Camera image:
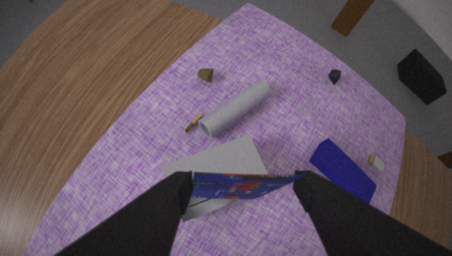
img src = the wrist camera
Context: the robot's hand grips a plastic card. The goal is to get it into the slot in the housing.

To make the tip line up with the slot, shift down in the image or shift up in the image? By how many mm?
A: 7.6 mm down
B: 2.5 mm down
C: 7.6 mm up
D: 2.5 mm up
D
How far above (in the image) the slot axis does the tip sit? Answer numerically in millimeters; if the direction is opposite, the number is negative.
-2.5
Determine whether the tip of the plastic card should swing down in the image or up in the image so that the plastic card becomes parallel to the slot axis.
up
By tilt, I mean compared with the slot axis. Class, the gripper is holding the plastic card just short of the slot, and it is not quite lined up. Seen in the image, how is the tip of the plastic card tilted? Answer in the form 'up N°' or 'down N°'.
down 4°
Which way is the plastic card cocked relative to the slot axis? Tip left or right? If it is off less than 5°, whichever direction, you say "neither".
neither
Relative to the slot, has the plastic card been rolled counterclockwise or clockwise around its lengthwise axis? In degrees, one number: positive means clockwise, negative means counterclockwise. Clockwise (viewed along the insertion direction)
24
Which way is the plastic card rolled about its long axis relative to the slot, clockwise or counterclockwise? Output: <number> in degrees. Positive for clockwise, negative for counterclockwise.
24
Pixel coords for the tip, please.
(223, 198)
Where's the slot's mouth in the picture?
(215, 196)
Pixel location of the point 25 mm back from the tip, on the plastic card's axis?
(229, 194)
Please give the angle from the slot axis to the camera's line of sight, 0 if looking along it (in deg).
7
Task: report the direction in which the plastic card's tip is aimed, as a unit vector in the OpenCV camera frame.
[-0.18, 0.44, 0.88]
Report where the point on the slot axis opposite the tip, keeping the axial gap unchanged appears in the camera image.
(217, 195)
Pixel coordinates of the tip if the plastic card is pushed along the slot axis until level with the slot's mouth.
(221, 199)
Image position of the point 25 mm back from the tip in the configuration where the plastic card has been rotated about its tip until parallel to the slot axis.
(228, 196)
